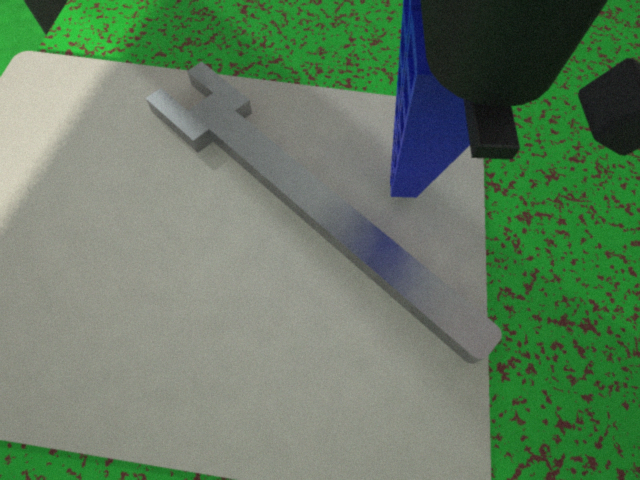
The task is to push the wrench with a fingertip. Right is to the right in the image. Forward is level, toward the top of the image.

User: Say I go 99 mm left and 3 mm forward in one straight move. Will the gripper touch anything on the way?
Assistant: Yes
